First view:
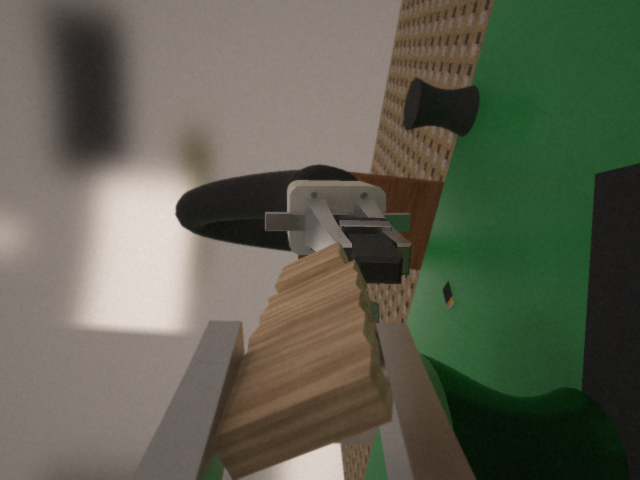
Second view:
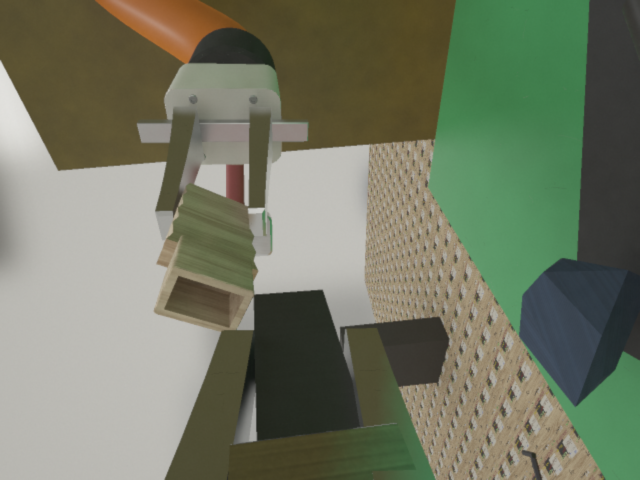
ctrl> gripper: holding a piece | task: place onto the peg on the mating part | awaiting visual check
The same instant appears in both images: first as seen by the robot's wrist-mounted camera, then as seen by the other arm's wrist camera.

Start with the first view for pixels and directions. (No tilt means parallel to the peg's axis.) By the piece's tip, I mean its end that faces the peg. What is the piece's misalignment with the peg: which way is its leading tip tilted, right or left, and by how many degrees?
Right, 2 degrees
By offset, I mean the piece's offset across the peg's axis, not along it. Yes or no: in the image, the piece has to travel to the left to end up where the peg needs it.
No
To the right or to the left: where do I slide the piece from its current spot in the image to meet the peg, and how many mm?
To the right, 21.8 mm
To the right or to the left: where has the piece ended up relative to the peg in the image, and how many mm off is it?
To the left, 21.8 mm
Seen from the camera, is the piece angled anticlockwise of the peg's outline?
Yes
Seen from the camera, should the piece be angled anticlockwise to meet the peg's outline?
No
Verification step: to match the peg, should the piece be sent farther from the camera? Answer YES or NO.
YES
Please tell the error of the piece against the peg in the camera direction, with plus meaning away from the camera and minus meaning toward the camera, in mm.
-6.2 mm
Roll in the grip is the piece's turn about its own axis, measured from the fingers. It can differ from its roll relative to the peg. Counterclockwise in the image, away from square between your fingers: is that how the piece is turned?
Yes
